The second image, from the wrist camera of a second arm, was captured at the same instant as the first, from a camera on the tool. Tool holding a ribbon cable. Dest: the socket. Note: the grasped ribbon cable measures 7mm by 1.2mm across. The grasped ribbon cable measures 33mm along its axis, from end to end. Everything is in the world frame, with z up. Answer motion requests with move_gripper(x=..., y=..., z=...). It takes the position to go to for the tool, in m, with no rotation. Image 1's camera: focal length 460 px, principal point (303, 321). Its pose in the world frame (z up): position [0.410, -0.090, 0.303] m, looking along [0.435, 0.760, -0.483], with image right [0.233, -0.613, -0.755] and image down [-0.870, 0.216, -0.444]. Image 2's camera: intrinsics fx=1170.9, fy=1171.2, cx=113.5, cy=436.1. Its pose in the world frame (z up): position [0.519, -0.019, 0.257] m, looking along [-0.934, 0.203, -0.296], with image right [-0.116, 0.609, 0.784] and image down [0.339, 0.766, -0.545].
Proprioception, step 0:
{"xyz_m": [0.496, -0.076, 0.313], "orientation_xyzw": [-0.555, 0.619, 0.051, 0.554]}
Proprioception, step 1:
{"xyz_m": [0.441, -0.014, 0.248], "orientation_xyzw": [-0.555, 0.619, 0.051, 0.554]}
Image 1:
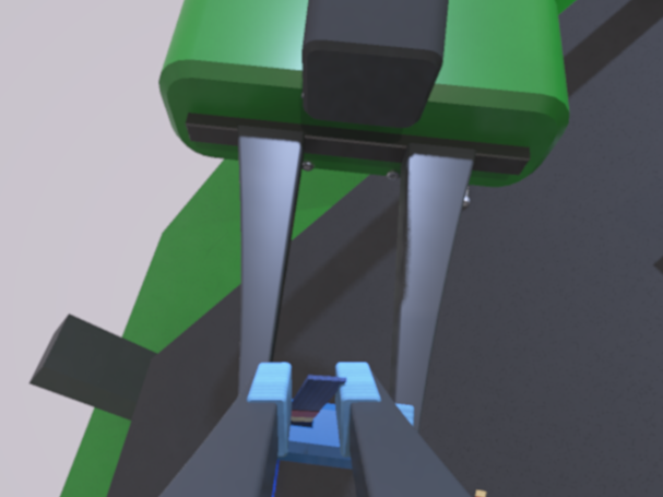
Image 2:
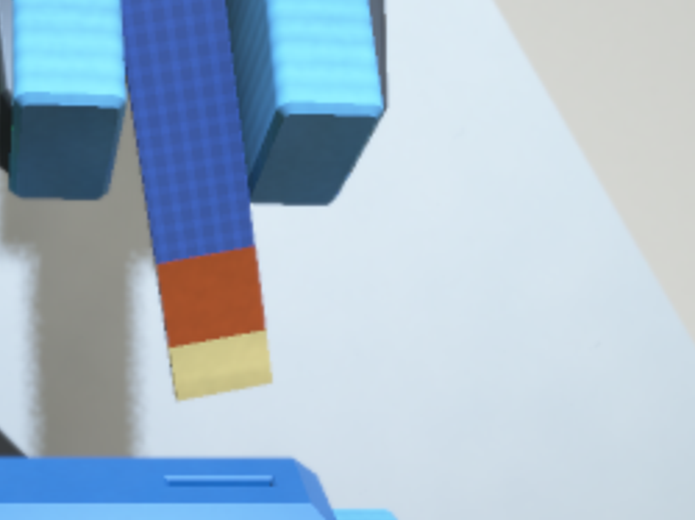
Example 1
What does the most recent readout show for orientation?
[-0.555, 0.619, 0.051, 0.554]

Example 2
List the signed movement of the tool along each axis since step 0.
[-0.055, 0.062, -0.065]
